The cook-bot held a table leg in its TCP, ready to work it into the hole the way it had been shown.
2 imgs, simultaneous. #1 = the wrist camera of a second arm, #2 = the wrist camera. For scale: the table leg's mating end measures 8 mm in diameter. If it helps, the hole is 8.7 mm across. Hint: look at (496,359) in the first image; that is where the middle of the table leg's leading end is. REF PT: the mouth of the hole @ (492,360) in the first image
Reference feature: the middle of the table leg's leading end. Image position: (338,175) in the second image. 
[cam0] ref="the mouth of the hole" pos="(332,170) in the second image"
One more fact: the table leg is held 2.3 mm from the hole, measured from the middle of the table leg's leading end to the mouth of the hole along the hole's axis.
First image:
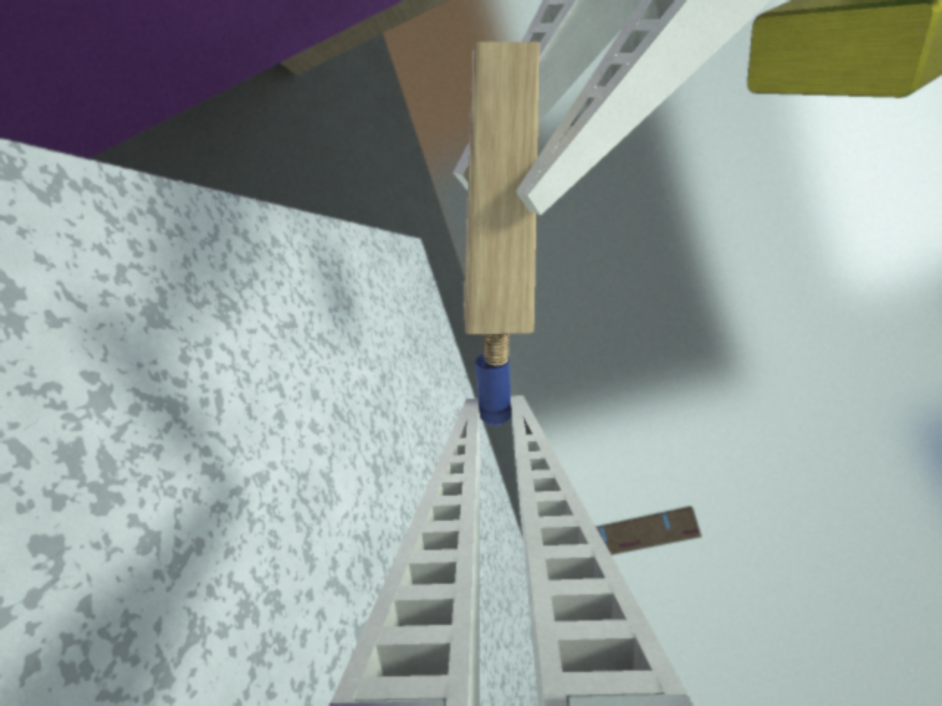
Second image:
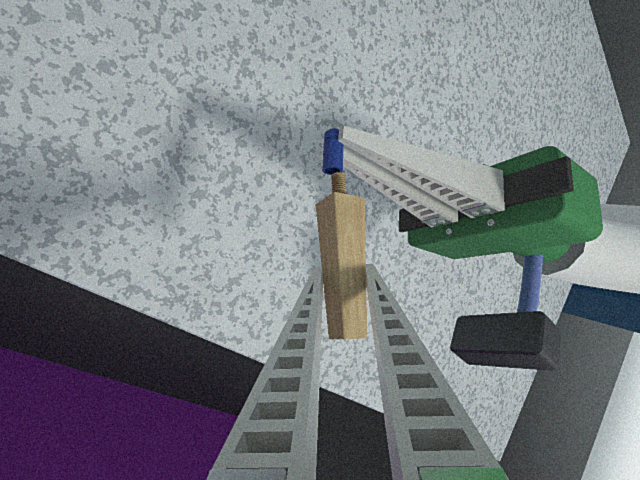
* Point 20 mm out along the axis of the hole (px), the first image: (488,305)
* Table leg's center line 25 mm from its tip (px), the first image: (498,288)
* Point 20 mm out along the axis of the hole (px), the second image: (330,205)
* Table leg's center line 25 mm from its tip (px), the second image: (340,218)
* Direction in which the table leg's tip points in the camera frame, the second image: [-0.04, -0.97, 0.25]
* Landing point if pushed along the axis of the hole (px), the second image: (338,171)
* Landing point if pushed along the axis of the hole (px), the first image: (496,365)

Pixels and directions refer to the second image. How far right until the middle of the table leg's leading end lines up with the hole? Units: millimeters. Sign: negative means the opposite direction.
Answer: -3.3

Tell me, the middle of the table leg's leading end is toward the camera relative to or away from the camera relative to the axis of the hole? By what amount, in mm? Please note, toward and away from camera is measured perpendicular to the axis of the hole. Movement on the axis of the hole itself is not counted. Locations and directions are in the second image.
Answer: Away, 0.6 mm

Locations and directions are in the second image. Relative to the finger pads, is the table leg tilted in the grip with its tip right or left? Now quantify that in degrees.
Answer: 0 degrees

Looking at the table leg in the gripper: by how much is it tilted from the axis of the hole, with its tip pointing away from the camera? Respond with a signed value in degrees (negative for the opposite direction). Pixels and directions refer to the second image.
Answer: 1

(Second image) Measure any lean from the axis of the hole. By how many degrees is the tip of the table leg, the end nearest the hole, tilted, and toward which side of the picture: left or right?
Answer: 5° to the left

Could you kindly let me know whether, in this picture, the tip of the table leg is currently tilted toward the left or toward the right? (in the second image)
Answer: The tip is tilted toward the left.

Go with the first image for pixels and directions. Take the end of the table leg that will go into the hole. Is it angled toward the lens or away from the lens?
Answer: Away from the lens

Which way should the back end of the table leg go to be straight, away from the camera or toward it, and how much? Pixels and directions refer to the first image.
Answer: Away from the camera, 4 degrees.
